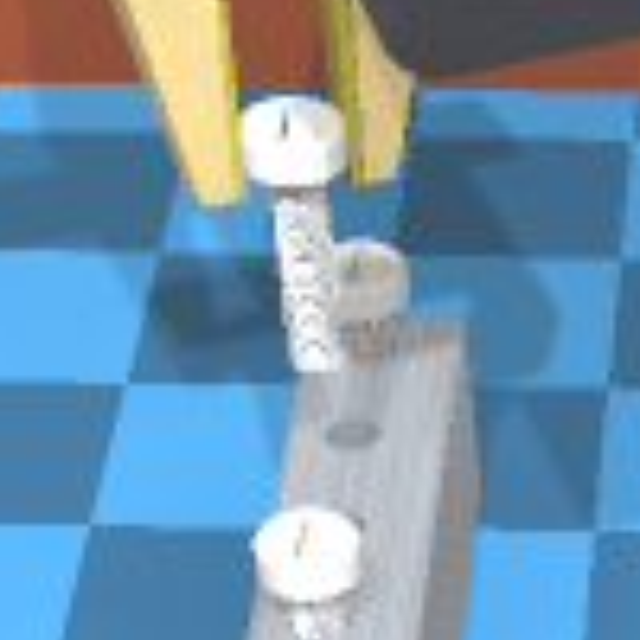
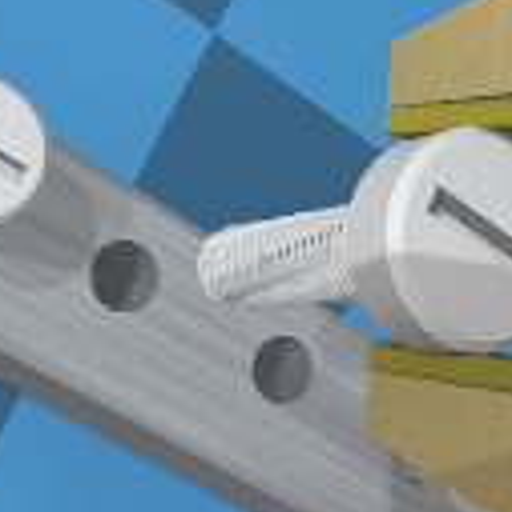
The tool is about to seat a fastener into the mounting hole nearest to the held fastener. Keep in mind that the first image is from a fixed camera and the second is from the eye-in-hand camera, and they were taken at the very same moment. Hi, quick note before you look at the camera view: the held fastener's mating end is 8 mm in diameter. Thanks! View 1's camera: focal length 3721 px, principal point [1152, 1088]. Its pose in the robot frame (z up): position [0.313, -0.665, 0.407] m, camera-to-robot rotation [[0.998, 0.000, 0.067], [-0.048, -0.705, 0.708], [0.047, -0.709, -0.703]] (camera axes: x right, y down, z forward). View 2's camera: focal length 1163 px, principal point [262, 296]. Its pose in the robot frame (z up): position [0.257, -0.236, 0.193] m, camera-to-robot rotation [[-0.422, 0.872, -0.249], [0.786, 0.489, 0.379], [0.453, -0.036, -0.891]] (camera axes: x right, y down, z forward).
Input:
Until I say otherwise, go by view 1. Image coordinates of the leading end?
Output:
[318, 358]
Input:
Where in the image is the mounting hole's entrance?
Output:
[335, 526]
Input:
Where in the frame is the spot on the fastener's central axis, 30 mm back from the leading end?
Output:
[296, 178]
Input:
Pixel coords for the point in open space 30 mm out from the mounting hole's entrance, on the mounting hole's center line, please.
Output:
[313, 359]
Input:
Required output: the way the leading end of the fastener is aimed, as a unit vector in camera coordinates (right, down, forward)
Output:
[-0.06, 0.71, 0.70]
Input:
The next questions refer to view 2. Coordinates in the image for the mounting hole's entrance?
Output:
[124, 276]
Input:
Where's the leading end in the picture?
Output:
[234, 267]
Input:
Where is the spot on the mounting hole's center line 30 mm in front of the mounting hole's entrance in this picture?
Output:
[234, 260]
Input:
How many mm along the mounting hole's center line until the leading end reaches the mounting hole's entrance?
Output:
30.0 mm
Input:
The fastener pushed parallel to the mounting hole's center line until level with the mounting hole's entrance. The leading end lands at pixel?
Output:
[124, 281]
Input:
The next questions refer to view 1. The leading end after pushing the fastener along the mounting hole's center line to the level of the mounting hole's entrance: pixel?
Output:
[339, 525]
